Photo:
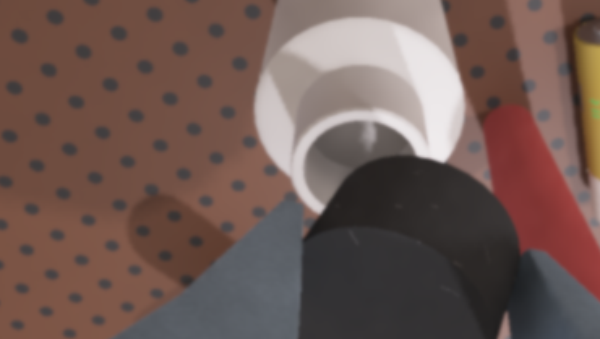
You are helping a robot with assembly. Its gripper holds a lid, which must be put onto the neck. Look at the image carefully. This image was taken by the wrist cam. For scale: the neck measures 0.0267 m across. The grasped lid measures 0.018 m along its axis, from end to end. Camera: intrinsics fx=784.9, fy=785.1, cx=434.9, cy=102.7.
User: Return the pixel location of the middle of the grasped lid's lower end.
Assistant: (423, 238)
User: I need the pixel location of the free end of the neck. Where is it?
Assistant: (361, 169)
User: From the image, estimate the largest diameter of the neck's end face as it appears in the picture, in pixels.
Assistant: 136 px
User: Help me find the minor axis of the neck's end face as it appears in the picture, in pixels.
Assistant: 112 px
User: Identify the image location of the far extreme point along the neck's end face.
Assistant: (365, 223)
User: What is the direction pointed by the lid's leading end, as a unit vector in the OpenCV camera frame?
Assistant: [0.28, -0.46, 0.84]
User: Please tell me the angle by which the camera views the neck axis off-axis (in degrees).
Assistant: 34°
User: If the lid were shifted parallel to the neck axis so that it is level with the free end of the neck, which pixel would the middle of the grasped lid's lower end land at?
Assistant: (411, 134)
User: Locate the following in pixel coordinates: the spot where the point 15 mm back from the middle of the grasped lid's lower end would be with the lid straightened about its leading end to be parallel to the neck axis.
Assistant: (431, 309)
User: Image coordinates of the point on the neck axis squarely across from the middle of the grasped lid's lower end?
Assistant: (362, 278)
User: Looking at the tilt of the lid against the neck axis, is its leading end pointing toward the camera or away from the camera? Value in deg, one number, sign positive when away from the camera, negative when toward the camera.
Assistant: 1
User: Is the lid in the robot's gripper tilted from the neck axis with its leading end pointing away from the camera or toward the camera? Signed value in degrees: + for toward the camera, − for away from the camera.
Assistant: -1
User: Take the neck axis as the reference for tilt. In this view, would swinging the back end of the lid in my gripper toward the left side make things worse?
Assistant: Yes
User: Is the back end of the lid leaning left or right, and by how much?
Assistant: Left, 21°
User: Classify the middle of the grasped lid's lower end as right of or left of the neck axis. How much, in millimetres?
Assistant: right, 10 mm
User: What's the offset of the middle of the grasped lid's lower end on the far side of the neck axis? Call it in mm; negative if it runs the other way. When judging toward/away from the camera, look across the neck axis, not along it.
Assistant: -7
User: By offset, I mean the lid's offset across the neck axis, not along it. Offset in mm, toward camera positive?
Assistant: 7 mm
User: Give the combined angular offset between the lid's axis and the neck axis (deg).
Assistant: 21°
